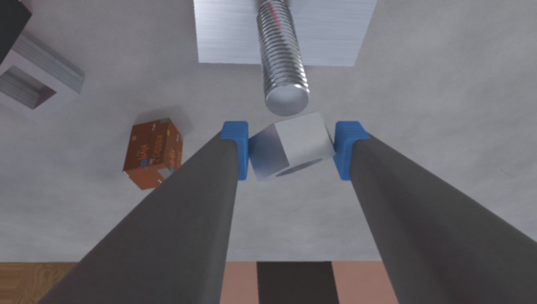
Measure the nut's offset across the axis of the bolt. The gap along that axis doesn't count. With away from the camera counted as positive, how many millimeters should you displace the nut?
-2.8 mm
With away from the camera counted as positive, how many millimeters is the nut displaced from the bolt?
2.8 mm
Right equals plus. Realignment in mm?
2.4 mm
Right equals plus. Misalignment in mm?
-2.4 mm
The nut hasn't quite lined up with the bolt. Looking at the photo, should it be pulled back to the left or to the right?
It should be pulled back to the right.
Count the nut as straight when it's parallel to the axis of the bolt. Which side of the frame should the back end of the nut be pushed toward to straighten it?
Left
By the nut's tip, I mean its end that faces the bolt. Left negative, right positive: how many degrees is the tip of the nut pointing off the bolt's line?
-12°
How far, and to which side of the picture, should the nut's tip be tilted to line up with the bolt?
12° to the right
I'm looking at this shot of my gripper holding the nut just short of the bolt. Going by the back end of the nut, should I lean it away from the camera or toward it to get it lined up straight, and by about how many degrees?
Toward the camera, 28°
